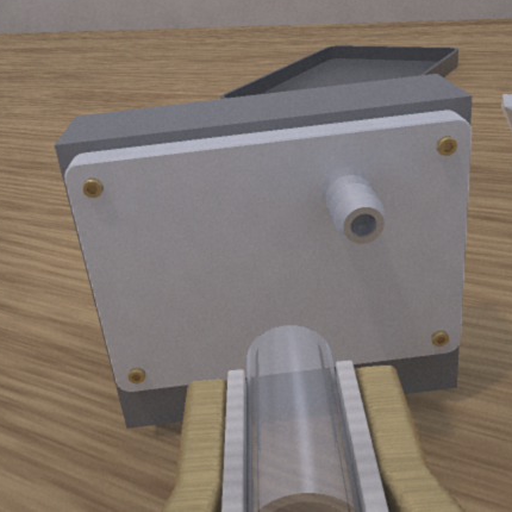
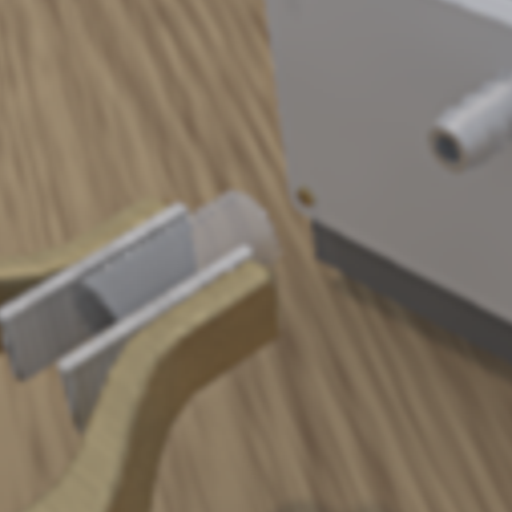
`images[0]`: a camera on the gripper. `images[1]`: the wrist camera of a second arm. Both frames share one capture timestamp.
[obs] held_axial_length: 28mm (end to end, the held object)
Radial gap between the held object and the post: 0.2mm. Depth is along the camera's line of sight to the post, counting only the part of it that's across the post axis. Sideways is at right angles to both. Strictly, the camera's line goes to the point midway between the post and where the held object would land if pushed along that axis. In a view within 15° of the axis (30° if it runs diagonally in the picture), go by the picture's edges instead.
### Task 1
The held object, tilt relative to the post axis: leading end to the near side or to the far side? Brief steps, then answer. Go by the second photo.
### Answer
If it were straight, the held object would be seen about 60° from end-on
It's seen about 63° from end-on
Its tail end leans 63 - 60 = 3° to the far side, so its leading end points to the near side
Final answer: near side

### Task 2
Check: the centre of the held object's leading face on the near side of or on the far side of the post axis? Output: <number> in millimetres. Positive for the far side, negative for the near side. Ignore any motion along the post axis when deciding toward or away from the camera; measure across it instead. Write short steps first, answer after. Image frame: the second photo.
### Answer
The second photo: leading end at (251, 229), post at (447, 149)
The first photo: leading end at (289, 358), post at (363, 225)
Let g be the gap along the axis, d the offset away from the second photo's camera, and s the offset downward in the second photo
s ≈ -7.1 mm
In the second photo it looks 30.3 mm out along the axis: 0.8 g + 0.6 d + 0.01 s = 30.3
In the first photo it looks -19.1 mm across the axis (right is positive): -0.92 d + 0.39 s = -19.1
Solving: g = 24.7 mm, d = 17.8 mm
Final answer: 17.8

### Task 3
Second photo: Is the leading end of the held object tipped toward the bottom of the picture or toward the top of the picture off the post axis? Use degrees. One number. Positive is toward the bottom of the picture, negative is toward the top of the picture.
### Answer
2
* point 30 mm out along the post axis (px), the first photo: (415, 324)
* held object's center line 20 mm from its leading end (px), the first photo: (299, 469)
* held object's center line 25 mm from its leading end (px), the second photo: (118, 312)
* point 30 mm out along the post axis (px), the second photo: (305, 252)
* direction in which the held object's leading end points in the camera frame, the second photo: [0.67, -0.41, 0.62]
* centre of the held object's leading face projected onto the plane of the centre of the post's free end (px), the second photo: (365, 150)
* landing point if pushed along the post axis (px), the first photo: (273, 271)

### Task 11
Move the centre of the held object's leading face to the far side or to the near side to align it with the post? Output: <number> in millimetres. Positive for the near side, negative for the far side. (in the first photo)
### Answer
3.6

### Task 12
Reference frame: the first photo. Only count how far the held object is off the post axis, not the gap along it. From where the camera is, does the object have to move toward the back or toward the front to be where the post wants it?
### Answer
front
